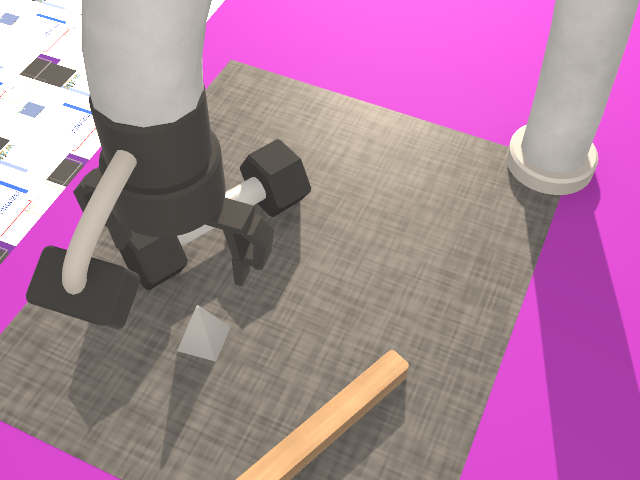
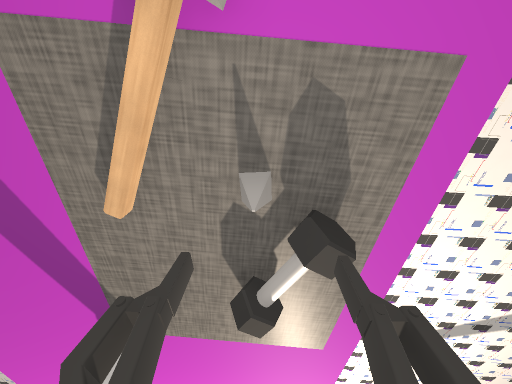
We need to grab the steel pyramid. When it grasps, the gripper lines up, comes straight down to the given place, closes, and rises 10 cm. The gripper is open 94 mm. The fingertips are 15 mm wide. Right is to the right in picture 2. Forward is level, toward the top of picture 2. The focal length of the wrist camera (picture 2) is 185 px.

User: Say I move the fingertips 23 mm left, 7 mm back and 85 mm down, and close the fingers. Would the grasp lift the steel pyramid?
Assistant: Yes

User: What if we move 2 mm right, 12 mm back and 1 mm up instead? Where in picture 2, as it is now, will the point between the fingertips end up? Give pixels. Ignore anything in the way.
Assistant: [266, 276]

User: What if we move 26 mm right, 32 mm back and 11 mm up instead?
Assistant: [301, 309]
